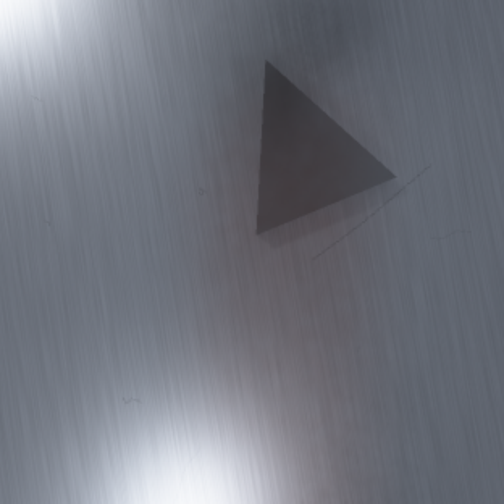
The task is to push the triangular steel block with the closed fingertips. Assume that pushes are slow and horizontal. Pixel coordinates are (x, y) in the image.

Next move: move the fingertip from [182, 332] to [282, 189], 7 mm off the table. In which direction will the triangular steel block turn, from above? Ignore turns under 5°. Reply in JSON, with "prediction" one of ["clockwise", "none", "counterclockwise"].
{"prediction": "none"}
